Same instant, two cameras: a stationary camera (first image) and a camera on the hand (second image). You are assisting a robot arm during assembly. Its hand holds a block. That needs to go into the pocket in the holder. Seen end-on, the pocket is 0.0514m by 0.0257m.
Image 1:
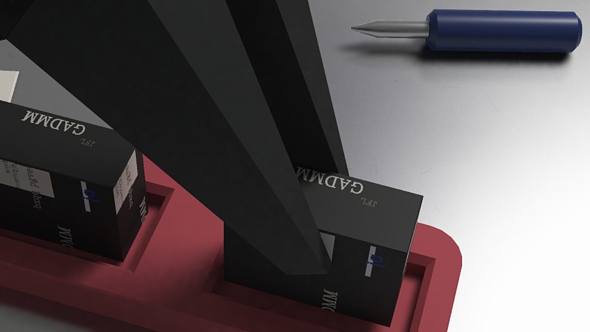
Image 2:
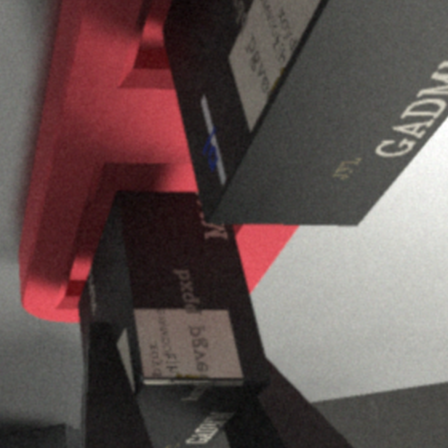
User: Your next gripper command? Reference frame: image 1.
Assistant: It's lined up and straight, so guide it straight in.
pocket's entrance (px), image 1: (320, 275)
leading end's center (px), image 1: (315, 276)
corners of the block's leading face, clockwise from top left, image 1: (245, 227), (405, 271), (389, 328), (223, 281)
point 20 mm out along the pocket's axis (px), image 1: (326, 229)
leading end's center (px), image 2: (142, 253)
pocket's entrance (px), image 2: (150, 247)
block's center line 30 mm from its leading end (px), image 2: (169, 418)
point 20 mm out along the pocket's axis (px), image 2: (167, 349)
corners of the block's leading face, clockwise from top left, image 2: (116, 189), (224, 191), (162, 304), (77, 303)
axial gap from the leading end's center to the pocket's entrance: 1.9 mm
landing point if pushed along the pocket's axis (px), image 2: (140, 245)
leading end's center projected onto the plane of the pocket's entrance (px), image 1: (314, 280)
